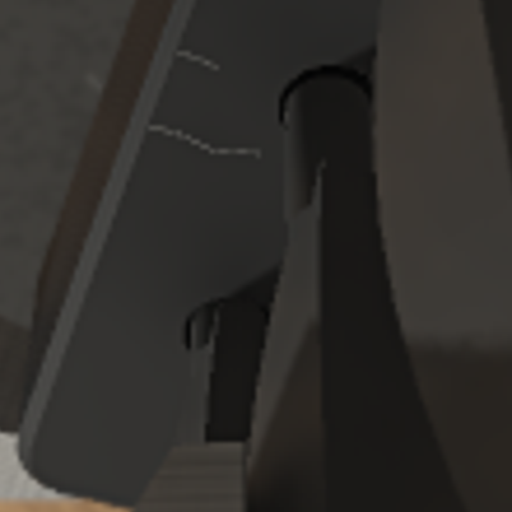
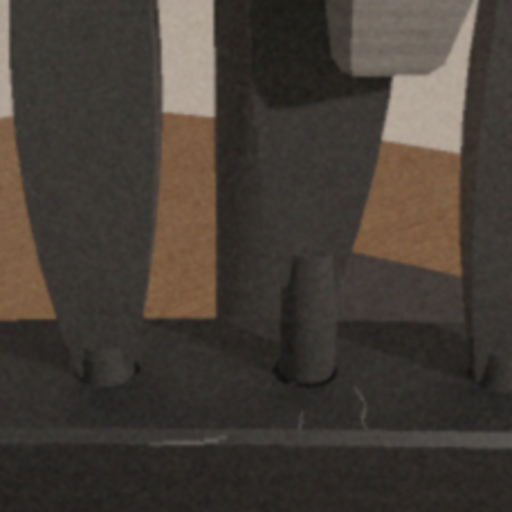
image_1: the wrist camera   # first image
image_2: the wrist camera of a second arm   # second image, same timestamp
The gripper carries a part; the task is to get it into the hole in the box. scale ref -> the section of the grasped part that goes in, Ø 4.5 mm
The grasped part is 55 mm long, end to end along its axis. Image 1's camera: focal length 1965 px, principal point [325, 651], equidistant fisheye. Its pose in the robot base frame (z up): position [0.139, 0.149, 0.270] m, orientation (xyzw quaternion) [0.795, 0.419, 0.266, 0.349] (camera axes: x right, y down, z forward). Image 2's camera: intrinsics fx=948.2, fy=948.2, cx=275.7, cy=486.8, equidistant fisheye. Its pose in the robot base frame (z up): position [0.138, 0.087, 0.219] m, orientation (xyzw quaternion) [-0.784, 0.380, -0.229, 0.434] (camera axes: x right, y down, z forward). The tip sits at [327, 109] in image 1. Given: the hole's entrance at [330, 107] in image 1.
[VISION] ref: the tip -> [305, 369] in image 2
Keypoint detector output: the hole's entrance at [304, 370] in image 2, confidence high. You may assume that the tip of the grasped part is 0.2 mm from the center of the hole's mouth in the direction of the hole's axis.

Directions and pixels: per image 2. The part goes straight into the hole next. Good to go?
Yes. It's lined up and straight, so slide it straight in.
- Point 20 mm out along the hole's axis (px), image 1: [344, 355]
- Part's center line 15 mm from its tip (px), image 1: [337, 288]
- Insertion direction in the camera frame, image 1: [-0.03, -0.76, 0.65]
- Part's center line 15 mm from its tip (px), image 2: [314, 197]
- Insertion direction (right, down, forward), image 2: [-0.03, 0.79, 0.61]
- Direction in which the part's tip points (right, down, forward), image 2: [-0.03, 0.79, 0.61]
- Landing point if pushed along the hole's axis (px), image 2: [305, 371]
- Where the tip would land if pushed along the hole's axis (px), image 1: [327, 108]
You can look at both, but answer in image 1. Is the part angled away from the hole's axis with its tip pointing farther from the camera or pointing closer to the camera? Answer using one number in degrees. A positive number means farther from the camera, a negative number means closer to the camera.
0
